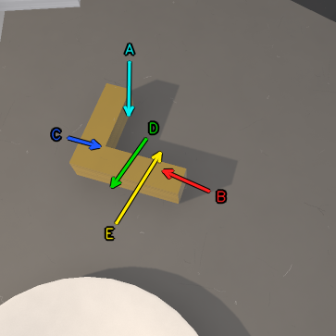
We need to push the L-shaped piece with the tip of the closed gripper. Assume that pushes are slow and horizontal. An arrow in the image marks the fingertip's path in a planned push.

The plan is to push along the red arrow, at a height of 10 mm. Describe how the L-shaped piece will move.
It slides along with almost no turn.
